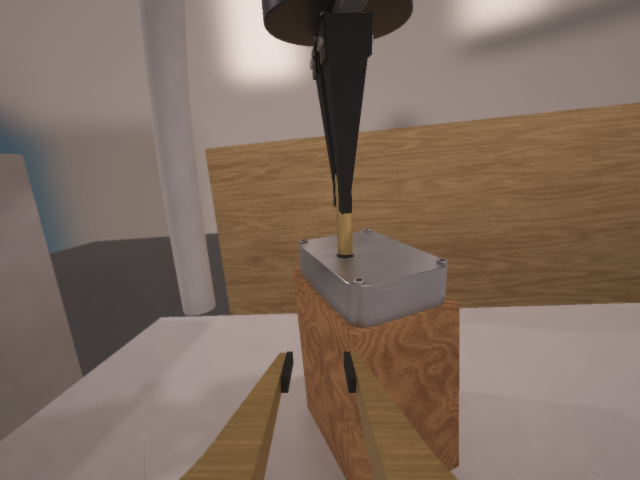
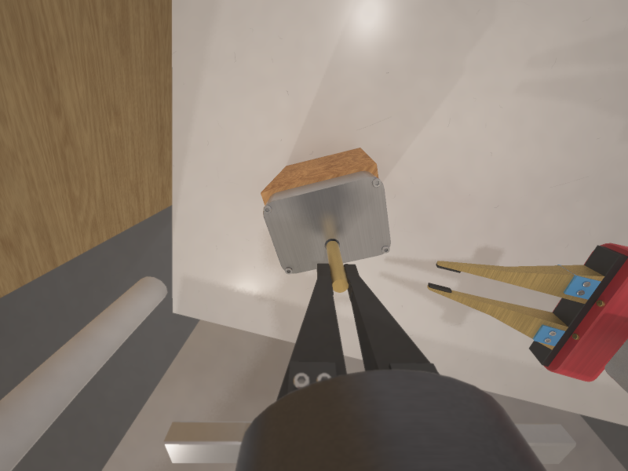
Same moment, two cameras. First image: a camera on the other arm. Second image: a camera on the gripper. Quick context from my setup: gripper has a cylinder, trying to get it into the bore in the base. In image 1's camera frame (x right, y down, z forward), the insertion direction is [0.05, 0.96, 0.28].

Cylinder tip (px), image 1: x=345, y=252
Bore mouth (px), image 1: x=345, y=255
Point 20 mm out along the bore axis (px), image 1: x=344, y=227
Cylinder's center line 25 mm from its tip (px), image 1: x=344, y=217
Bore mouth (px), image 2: x=332, y=245
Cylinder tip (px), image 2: x=332, y=246
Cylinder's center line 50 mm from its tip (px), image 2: x=339, y=282
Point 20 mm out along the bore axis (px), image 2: x=334, y=257
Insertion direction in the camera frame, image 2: [-0.01, -0.41, 0.91]
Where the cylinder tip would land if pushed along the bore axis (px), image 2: x=332, y=245
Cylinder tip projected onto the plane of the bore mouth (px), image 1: x=345, y=255
